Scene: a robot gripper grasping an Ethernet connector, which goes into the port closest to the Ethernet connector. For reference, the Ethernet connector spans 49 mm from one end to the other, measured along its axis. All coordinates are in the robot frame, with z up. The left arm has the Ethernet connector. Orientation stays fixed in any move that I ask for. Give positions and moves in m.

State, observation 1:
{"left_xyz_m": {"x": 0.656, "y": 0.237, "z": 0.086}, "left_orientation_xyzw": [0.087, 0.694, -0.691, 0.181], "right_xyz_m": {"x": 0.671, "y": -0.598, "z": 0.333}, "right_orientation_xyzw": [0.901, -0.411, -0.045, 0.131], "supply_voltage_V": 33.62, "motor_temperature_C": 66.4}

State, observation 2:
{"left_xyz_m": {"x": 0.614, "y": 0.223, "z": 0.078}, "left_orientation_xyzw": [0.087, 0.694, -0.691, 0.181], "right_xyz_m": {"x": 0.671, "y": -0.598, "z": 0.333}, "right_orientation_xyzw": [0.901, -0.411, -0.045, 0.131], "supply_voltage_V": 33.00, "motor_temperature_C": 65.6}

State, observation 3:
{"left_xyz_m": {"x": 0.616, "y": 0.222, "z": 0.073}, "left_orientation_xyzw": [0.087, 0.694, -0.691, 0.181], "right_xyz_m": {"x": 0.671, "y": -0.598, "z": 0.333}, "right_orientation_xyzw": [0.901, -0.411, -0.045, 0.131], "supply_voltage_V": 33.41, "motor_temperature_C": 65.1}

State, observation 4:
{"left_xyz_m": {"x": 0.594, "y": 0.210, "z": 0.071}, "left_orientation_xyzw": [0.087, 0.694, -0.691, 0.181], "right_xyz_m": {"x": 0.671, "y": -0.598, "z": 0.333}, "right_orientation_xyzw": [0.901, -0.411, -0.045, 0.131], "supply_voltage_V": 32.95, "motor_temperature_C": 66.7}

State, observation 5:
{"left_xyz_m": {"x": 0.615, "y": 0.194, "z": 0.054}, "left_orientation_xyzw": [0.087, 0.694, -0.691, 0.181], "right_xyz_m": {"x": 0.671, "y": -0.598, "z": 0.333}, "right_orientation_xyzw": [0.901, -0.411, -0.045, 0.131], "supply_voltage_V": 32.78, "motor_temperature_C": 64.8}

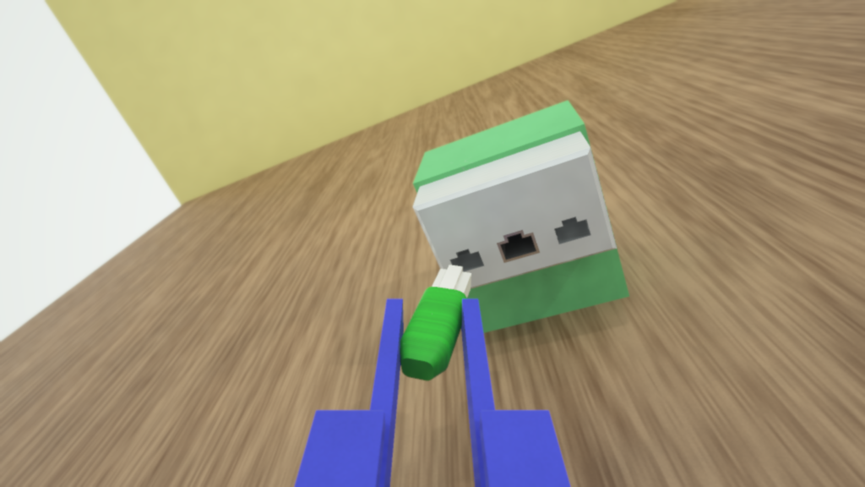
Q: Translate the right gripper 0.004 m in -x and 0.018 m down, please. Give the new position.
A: {"x": 0.667, "y": -0.598, "z": 0.315}
